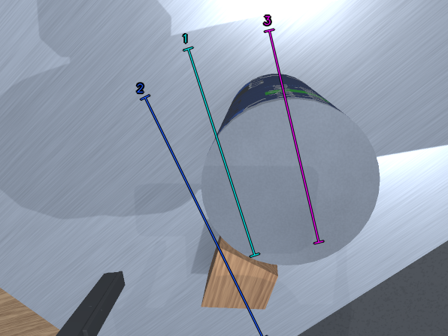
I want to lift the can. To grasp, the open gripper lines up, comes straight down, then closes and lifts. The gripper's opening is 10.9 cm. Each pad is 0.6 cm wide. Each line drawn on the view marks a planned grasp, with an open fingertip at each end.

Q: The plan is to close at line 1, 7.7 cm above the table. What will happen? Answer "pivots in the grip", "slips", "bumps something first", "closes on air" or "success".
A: slips
